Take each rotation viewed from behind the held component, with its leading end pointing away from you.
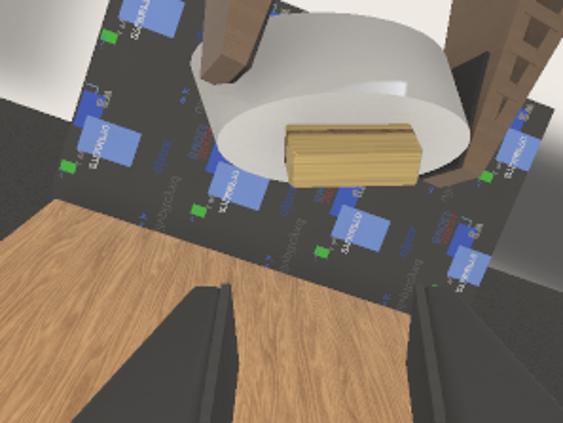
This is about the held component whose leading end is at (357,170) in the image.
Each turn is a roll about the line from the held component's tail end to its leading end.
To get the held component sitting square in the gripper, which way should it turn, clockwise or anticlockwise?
anticlockwise
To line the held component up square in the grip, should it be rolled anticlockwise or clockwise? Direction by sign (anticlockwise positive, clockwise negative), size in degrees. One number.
26
